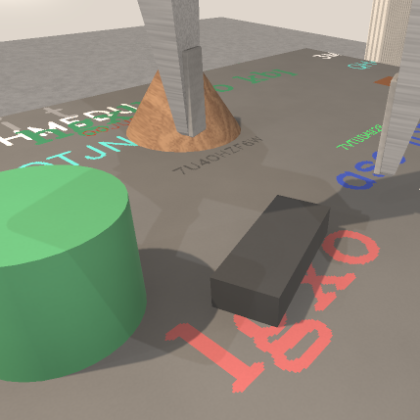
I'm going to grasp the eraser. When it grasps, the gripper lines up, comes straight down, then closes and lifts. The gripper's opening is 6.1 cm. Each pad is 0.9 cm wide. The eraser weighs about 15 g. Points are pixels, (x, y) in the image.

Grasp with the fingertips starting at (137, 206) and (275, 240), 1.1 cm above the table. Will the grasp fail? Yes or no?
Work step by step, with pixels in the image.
Way in: a finger hits the eraser at (272, 242).
Answer: Yes
